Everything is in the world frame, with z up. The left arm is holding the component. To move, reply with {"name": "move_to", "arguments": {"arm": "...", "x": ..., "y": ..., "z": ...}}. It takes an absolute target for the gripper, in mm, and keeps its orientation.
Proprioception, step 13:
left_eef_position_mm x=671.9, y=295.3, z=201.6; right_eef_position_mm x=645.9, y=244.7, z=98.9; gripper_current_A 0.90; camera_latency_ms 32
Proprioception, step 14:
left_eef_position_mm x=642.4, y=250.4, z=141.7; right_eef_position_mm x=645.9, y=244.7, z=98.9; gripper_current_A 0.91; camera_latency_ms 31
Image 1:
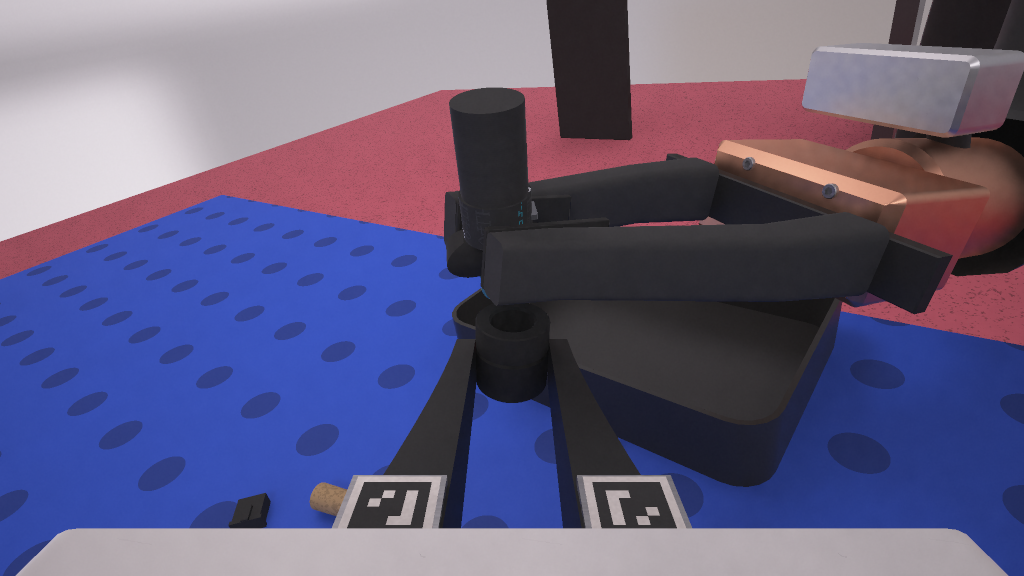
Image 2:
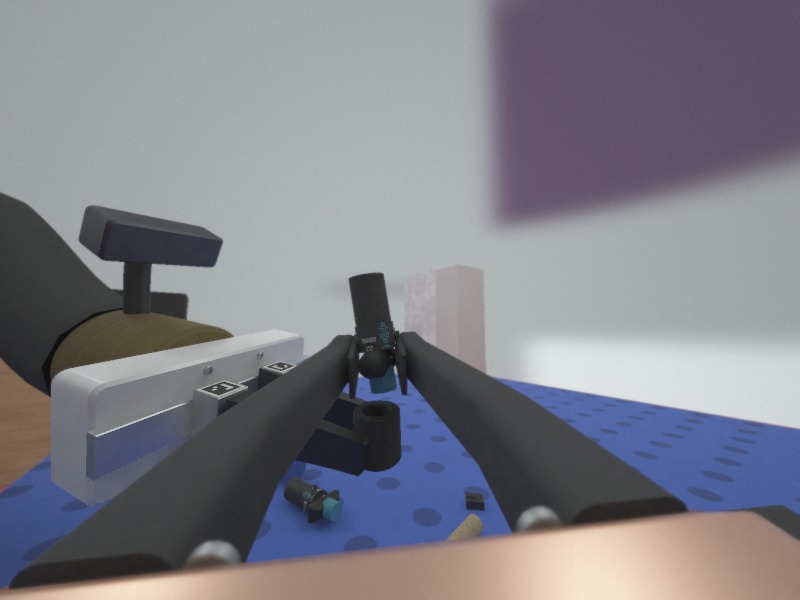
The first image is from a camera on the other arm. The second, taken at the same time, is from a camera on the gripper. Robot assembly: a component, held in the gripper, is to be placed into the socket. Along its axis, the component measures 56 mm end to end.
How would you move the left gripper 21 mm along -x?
{"name": "move_to", "arguments": {"arm": "left", "x": 621.4, "y": 250.4, "z": 141.7}}
